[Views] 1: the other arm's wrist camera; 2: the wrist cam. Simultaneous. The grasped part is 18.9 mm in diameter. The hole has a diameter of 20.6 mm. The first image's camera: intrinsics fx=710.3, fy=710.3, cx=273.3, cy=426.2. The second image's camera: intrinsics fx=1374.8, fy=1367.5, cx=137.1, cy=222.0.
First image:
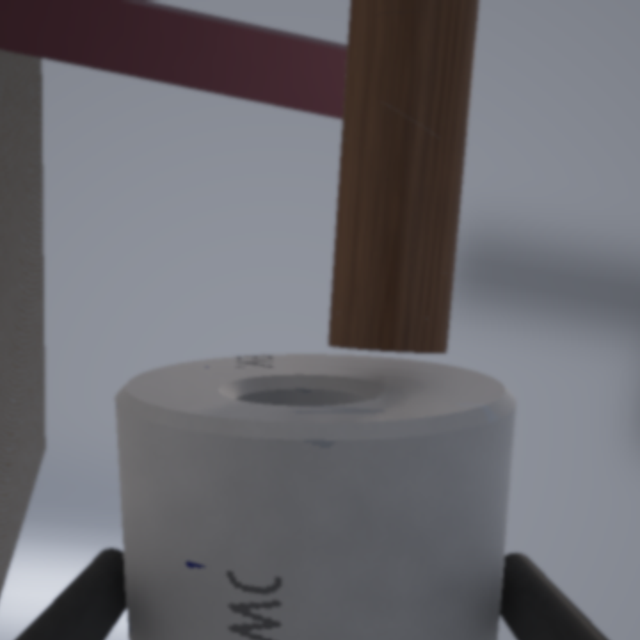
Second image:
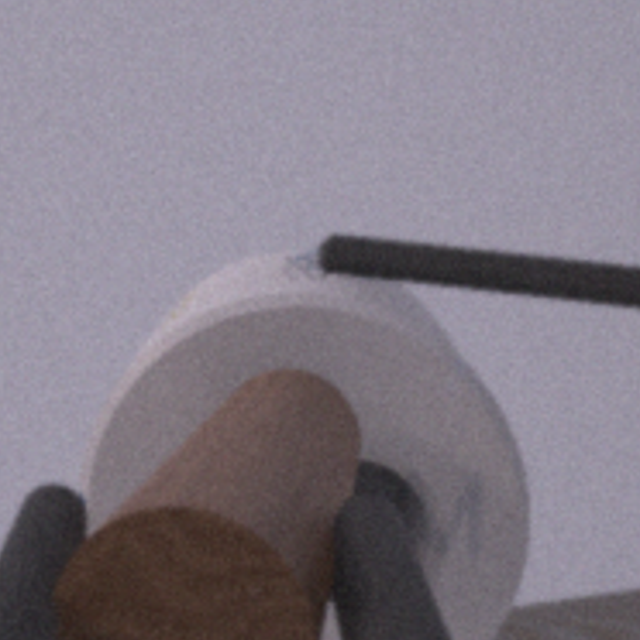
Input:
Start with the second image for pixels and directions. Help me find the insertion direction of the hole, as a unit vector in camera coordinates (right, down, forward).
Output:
[0.12, -0.06, 0.99]
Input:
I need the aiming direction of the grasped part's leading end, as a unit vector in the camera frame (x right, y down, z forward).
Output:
[0.19, 0.00, 0.98]
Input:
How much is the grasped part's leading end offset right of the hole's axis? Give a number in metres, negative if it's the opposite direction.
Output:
-0.009
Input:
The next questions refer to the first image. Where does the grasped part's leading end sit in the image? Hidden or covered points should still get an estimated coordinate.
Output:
(386,349)
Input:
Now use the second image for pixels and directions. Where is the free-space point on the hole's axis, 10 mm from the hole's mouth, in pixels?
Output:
(357,560)
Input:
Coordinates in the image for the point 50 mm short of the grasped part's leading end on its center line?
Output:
(243,522)
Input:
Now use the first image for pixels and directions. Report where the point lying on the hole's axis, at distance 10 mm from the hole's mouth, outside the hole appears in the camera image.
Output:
(302,320)
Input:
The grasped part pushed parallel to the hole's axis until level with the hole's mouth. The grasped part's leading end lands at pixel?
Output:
(385,377)
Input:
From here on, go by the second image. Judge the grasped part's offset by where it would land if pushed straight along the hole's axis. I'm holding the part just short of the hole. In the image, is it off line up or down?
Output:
up
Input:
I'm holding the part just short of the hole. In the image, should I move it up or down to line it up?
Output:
down
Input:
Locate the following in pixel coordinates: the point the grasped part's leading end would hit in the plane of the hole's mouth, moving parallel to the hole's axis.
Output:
(288,432)
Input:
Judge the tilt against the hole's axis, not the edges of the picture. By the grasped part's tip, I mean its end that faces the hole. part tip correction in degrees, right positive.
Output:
-5
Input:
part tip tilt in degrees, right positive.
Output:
5
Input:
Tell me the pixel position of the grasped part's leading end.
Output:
(288,439)
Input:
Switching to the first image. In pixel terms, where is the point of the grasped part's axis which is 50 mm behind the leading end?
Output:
(413,11)
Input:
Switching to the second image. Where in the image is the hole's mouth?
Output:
(354,537)
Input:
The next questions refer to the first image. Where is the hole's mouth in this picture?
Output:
(302,388)
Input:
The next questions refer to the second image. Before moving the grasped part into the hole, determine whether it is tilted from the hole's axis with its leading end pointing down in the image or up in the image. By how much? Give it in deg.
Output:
Down, 3 degrees
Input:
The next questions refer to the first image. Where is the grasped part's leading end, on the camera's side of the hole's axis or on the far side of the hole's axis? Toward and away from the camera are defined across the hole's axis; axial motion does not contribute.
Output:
Far side
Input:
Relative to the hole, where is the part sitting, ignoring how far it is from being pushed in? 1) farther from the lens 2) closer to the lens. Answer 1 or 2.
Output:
1
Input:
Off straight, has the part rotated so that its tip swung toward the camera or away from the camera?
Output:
Toward the camera
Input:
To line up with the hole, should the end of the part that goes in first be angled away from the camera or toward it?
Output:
away
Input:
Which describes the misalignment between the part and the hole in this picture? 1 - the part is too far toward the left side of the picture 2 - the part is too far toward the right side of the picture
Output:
2
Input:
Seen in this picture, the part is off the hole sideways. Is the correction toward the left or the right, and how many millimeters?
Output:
Toward the left, 13 mm
